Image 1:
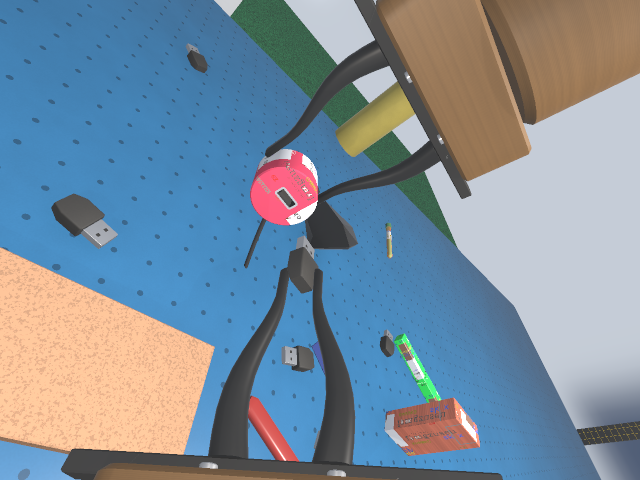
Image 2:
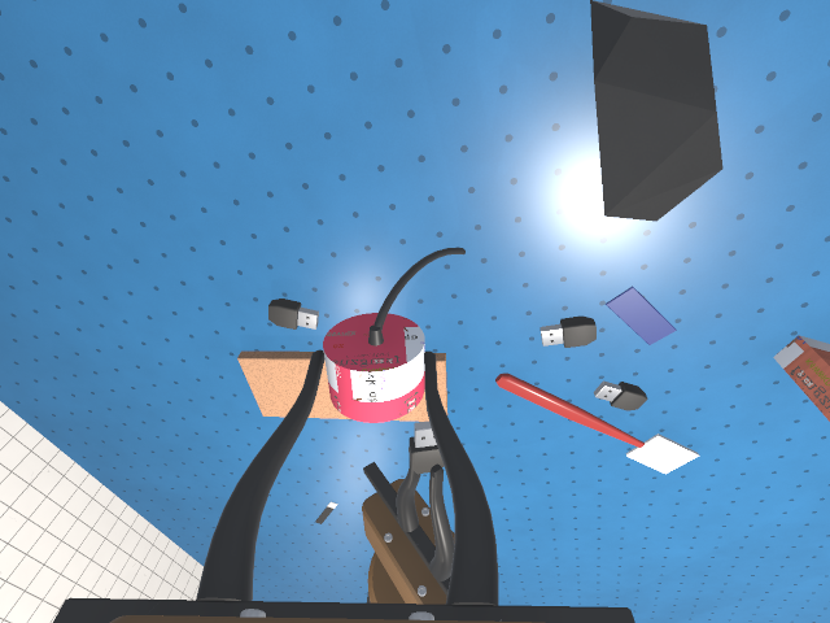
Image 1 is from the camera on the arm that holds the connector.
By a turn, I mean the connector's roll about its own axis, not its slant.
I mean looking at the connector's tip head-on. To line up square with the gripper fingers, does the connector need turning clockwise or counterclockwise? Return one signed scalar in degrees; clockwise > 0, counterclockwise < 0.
-26
